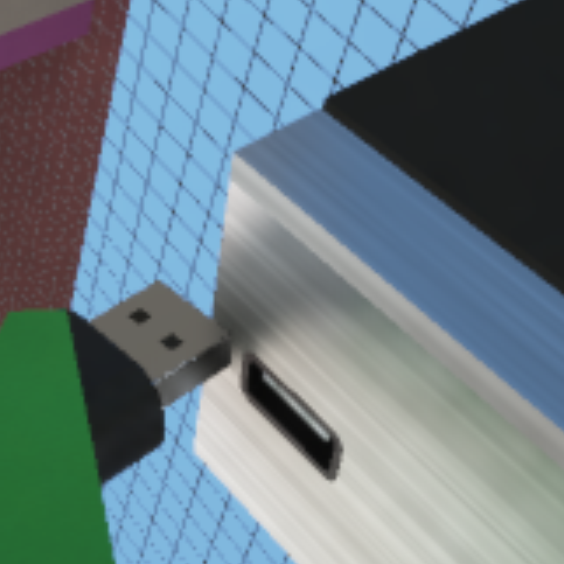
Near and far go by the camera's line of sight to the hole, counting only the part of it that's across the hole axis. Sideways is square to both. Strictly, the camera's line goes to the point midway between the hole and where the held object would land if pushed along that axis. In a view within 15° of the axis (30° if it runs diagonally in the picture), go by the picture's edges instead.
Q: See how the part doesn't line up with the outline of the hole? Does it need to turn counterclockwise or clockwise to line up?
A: clockwise
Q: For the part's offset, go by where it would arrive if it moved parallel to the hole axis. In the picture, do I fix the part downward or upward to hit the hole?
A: Fix it downward in the picture.
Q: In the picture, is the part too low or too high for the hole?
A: It's too high in the picture.
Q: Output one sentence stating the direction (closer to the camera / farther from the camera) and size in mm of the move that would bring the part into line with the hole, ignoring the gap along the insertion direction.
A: Move it 6.6 mm closer to the camera.
